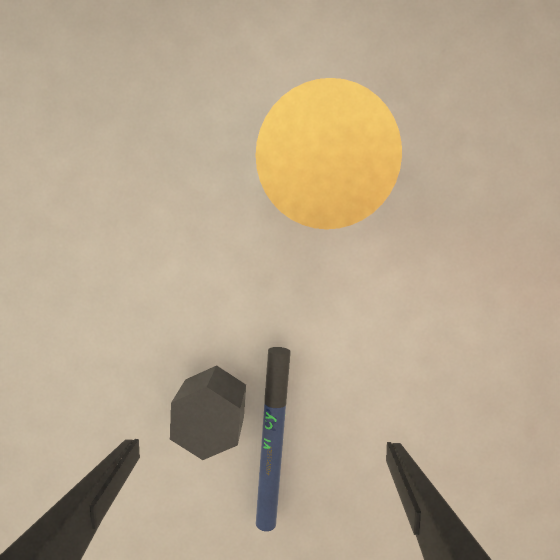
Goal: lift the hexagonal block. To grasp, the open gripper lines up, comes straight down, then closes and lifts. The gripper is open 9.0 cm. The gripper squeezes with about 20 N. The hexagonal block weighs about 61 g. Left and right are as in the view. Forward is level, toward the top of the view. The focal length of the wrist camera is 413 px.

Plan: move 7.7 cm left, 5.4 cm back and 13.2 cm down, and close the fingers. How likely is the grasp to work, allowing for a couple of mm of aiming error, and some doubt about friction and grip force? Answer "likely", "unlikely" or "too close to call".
unlikely
